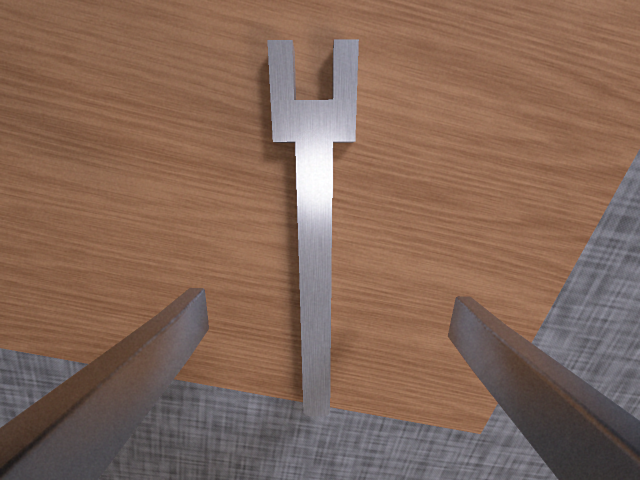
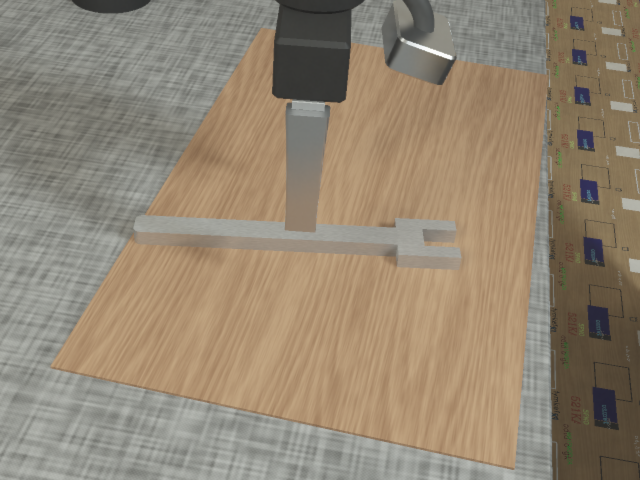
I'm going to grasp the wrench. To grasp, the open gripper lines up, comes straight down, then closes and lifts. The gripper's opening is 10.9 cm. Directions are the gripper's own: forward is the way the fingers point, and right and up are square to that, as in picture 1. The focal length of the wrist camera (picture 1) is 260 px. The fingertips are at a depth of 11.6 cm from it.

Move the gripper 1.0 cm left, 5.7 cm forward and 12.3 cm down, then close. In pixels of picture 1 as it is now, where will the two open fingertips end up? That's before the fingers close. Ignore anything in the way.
(240, 405) and (376, 409)

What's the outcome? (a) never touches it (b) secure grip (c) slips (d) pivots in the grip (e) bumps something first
d

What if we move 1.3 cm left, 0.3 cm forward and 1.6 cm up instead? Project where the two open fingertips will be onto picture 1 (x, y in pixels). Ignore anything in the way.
(176, 272) and (425, 280)
